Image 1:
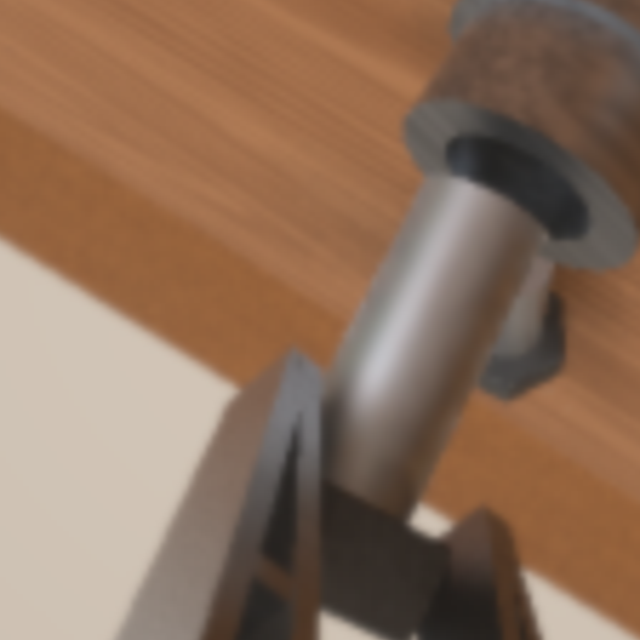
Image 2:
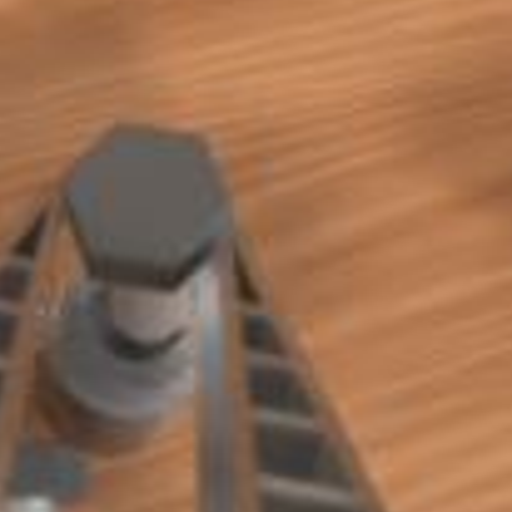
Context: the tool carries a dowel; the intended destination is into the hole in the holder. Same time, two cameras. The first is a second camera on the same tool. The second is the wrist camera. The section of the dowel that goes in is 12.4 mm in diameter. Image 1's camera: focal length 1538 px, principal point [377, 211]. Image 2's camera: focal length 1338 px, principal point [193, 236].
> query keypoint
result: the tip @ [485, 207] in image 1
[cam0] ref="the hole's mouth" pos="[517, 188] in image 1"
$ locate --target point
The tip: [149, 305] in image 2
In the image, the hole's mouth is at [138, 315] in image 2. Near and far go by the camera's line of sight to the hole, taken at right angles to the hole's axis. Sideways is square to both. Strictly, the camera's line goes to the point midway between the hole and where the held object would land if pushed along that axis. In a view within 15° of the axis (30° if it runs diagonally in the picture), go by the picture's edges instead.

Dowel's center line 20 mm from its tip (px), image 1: [389, 403]
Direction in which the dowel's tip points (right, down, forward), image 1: [0.44, -0.87, 0.22]
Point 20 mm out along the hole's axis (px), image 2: [154, 277]
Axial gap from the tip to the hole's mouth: 3 mm
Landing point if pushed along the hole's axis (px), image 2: [146, 311]
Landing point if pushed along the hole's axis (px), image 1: [502, 180]

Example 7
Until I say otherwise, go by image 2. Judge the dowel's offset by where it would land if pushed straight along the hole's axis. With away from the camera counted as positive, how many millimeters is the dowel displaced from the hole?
1 mm

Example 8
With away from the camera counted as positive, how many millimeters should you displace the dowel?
-1 mm

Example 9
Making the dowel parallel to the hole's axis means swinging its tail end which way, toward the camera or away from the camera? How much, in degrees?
3° toward

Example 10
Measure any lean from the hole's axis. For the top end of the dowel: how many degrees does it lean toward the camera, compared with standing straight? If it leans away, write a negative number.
-3°

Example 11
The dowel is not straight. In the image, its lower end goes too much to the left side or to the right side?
right

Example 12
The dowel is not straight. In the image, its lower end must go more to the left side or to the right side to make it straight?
left
